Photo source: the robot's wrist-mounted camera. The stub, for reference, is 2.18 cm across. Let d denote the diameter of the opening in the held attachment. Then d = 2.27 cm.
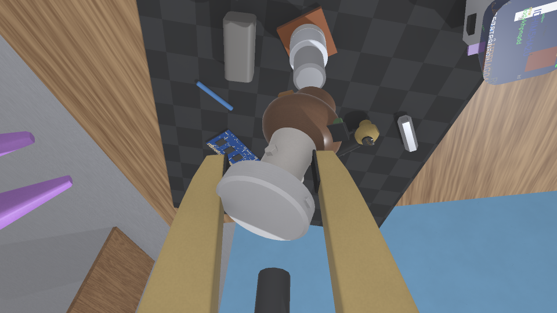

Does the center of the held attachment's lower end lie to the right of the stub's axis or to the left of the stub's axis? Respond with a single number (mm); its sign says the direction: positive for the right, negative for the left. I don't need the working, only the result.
1.7

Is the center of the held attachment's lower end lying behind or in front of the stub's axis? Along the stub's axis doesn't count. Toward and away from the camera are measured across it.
Behind

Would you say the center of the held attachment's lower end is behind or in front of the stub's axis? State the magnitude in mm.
Behind, 2.7 mm

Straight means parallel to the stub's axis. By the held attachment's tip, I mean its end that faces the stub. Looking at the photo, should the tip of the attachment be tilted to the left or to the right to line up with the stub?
To the left.

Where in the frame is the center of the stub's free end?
(309, 80)

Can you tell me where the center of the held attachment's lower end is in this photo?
(313, 105)

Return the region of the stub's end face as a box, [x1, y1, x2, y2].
[296, 67, 323, 91]

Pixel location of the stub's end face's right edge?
(323, 78)

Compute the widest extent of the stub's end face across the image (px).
27 px

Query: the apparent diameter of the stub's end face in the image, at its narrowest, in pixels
24 px

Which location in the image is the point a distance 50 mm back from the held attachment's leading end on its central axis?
(285, 162)

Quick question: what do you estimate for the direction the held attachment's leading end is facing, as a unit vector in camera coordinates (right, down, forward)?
[0.36, -0.67, 0.65]

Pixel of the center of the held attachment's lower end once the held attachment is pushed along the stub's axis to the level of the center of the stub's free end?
(312, 83)

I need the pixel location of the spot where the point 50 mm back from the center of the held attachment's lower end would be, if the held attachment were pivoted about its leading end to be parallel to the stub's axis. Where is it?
(317, 164)
